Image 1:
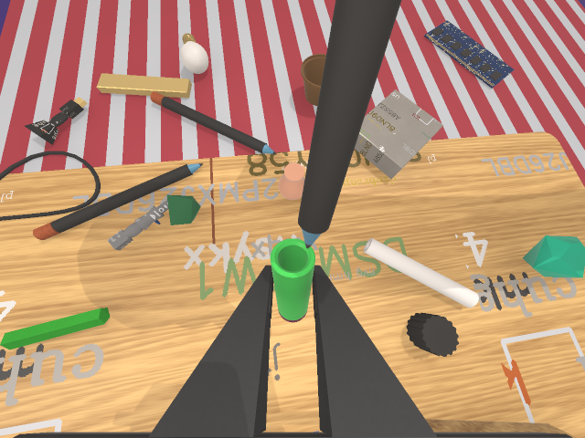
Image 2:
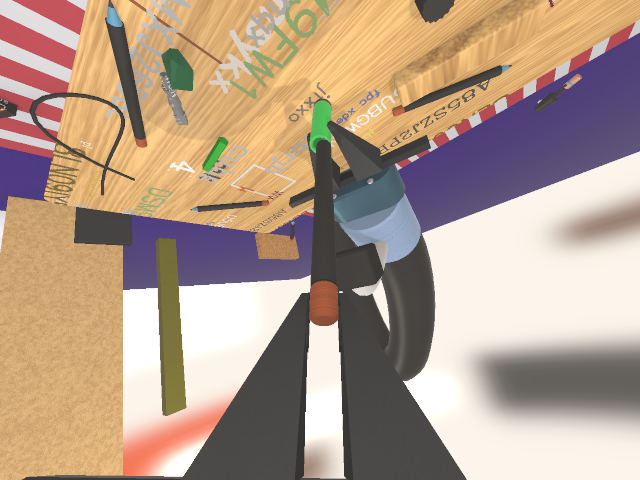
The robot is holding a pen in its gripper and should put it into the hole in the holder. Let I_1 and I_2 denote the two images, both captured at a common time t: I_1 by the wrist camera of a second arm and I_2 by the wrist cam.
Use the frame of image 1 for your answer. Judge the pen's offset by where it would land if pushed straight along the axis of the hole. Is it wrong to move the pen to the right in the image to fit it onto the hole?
Yes
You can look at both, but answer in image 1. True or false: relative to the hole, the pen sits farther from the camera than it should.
True
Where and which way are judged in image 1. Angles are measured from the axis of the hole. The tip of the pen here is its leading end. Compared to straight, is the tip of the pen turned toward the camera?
Yes
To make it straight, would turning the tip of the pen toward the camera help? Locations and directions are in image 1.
No
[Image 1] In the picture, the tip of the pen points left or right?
left
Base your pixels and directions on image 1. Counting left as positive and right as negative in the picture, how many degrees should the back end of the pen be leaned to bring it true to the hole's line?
6°
